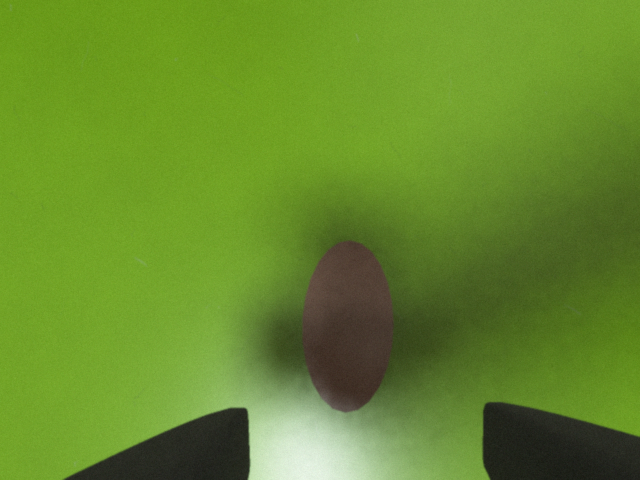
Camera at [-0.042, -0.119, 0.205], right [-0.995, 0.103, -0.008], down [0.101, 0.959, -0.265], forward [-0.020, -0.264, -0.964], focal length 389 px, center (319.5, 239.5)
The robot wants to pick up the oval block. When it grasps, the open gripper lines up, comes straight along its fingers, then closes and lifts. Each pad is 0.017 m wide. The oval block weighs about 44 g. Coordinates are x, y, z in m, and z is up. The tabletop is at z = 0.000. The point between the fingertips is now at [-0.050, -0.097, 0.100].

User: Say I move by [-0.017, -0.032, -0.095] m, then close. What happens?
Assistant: A finger hits the oval block on the way in.

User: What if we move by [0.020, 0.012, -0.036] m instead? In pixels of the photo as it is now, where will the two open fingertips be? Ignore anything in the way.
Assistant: [210, 462] and [385, 459]

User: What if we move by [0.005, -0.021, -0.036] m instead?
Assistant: [251, 352] and [416, 348]

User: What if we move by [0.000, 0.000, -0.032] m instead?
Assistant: [267, 416] and [443, 412]

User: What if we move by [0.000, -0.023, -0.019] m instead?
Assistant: [256, 343] and [442, 339]

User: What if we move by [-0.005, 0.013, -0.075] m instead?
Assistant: [296, 430] and [431, 427]
